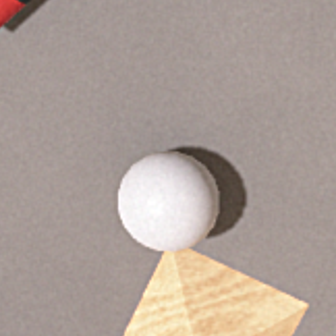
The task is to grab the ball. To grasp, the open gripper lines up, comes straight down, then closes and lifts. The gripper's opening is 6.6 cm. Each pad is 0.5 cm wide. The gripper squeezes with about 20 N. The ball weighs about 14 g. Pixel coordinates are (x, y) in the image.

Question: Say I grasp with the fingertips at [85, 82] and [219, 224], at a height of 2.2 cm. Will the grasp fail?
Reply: Yes
